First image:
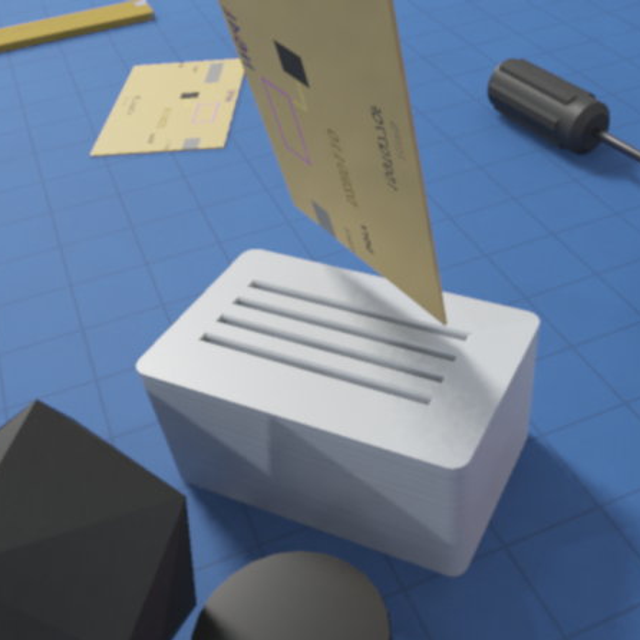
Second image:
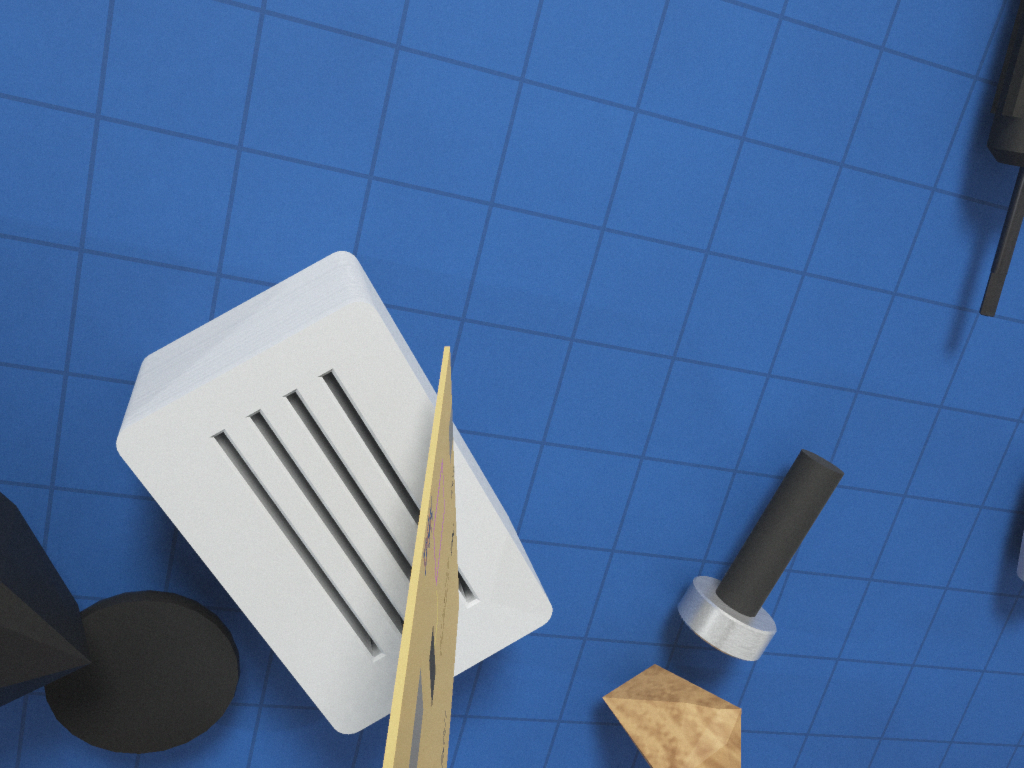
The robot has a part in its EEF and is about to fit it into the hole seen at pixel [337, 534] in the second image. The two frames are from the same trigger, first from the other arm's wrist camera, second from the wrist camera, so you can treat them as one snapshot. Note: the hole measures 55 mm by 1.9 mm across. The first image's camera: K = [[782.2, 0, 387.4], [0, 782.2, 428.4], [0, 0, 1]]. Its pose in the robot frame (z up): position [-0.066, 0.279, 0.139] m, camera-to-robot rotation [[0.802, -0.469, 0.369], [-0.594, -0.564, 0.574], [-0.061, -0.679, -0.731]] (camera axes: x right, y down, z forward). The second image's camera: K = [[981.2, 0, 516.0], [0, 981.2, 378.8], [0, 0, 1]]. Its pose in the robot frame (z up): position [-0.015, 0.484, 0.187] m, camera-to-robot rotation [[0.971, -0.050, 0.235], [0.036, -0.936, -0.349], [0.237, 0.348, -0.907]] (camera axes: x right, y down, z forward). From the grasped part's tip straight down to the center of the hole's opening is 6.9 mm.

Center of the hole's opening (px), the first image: (326, 346)
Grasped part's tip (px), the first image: (365, 260)
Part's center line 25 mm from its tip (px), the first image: (342, 179)
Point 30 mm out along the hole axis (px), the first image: (307, 226)
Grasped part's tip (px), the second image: (452, 484)
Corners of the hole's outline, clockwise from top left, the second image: (251, 420), (261, 415), (412, 634), (404, 639)
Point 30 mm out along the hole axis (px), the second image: (351, 630)
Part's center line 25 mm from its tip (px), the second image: (443, 577)
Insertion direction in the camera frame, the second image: [-0.24, -0.35, 0.91]
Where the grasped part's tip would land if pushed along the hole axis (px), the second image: (445, 467)
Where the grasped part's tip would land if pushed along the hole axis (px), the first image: (368, 285)
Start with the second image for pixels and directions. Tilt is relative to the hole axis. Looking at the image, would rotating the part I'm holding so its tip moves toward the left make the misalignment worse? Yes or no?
No
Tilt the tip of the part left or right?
Left
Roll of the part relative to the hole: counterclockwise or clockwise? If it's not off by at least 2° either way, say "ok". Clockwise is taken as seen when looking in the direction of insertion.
Clockwise
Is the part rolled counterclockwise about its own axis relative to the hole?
No
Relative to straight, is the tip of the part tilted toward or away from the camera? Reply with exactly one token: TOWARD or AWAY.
TOWARD
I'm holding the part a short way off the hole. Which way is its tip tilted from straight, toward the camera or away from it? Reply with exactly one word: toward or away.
toward
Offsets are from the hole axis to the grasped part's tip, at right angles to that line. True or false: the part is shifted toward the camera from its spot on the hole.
True
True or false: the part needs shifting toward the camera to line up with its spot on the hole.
False
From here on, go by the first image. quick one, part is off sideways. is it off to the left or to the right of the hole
to the right
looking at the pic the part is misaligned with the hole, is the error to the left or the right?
to the right
